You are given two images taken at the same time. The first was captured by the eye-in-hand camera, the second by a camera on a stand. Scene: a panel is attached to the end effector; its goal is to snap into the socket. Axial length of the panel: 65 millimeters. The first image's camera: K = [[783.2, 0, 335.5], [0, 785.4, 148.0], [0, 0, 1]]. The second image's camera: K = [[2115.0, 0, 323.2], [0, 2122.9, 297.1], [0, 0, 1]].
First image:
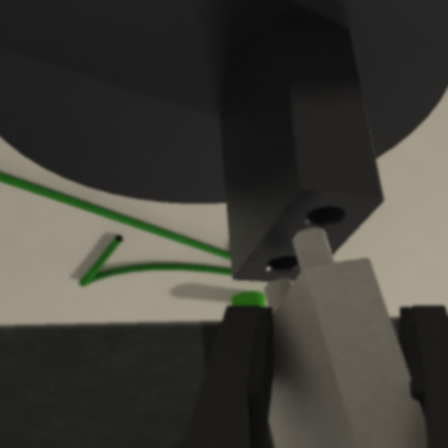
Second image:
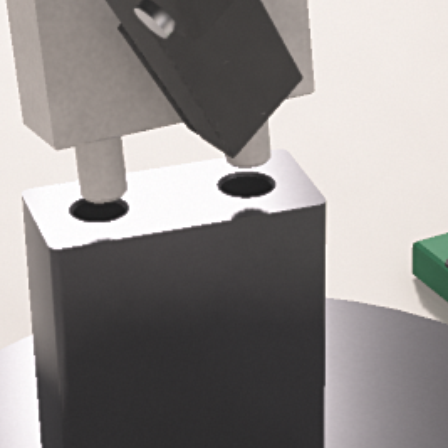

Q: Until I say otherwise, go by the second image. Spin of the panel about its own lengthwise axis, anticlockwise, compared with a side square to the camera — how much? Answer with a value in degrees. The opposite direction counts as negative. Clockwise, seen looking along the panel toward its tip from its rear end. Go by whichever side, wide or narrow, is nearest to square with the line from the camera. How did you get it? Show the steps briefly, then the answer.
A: Across its tip, its midline runs from (83, 200) to (269, 157)
Square to the camera, that would run from (77, 189) to (277, 167)
So it's rolled about 20° anticlockwise
So: +20

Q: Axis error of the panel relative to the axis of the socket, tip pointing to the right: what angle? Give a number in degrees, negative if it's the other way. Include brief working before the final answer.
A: Tip at (177, 178)
10 mm back along its center line: (169, 106)
If it were straight, that would be at (175, 110)
The difference has a component of 5.5 px to the left
At about 7.67 px/mm, that's 5.5 / 7.67 = 0.7 mm
Its rear end leans asin(0.7 / 10) = 4° that way, so its tip points to the right
So: +4

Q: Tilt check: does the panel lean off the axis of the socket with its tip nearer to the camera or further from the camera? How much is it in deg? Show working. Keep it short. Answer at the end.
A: Tip at (177, 178)
10 mm back along its center line: (169, 106)
If it were straight, that would be at (175, 110)
The difference has a component of 4.3 px further from the camera
At about 3.3 px/mm, that's 4.3 / 3.3 = 1.3 mm
Its rear end leans asin(1.3 / 10) = 7° that way, so its tip points nearer to the camera
So: Nearer, 7°

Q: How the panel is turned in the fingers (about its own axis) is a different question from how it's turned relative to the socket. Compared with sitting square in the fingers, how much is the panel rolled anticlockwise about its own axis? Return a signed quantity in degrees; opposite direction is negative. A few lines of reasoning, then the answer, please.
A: Across its tip, its midline runs from (83, 200) to (269, 157)
Square in the fingers, that would run from (101, 209) to (250, 149)
So it's rolled about 20° clockwise
So: -20

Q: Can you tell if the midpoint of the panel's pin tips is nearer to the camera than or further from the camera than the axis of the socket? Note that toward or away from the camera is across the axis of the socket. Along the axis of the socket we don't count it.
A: Nearer

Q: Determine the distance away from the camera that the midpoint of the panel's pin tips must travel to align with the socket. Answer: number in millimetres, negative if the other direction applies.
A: +3.0

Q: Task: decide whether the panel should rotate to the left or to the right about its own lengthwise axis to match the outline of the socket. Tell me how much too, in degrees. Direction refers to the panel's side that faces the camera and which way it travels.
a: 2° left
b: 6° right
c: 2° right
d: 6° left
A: d

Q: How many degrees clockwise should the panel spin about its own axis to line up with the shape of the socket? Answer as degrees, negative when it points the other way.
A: +6

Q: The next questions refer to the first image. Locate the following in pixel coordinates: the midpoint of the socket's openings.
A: (303, 241)

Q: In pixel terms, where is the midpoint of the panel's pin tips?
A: (292, 259)

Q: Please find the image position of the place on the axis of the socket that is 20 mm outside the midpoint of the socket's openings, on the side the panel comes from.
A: (316, 338)

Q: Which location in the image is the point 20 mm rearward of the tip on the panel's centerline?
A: (320, 358)

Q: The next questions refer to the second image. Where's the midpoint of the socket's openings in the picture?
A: (173, 196)

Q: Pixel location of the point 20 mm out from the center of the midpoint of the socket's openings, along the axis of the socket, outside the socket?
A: (168, 59)

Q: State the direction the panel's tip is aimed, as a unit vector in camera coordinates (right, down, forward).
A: [0.08, 0.92, 0.39]

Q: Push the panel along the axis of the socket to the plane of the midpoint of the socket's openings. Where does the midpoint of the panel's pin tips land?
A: (178, 207)

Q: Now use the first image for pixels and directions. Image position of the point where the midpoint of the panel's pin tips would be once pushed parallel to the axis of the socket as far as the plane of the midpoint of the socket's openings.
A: (289, 240)

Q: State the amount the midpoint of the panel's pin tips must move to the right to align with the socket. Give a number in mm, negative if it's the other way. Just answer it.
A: +2.7
